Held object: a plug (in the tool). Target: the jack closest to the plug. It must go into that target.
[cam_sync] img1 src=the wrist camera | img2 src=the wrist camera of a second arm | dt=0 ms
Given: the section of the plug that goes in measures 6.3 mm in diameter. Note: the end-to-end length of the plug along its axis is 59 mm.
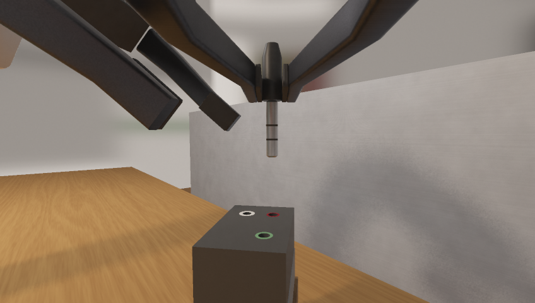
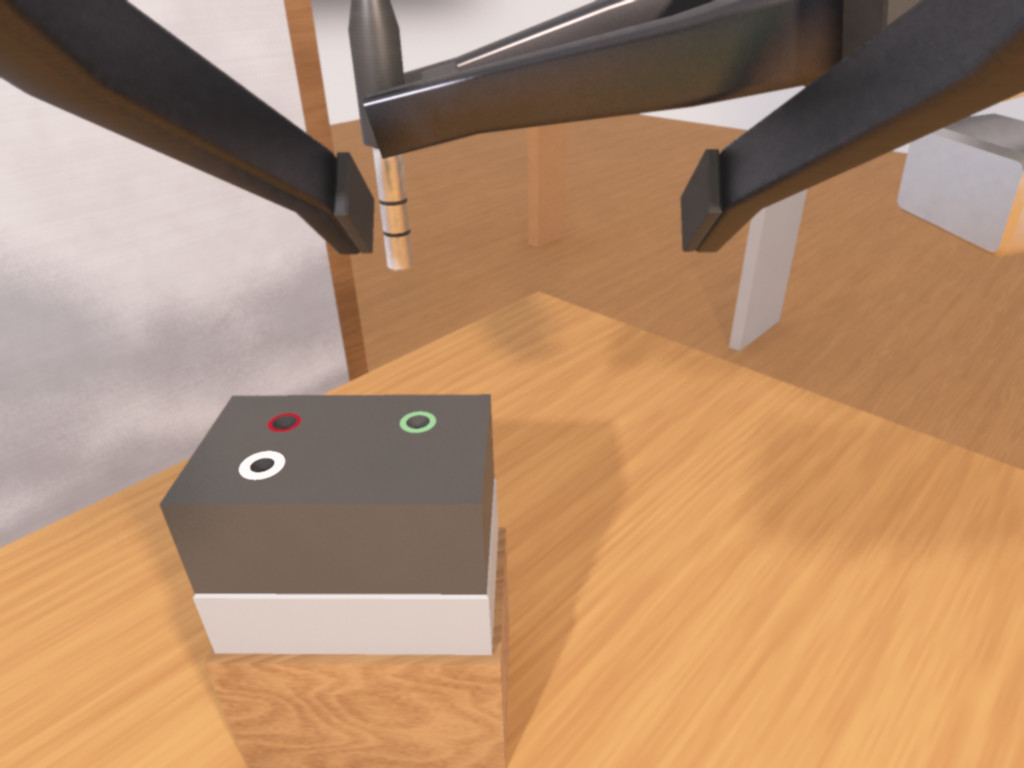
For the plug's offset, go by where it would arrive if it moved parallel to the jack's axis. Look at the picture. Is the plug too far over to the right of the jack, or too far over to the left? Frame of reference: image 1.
right
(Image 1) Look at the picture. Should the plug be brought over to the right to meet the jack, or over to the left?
left
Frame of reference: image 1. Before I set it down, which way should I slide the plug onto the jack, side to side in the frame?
Left
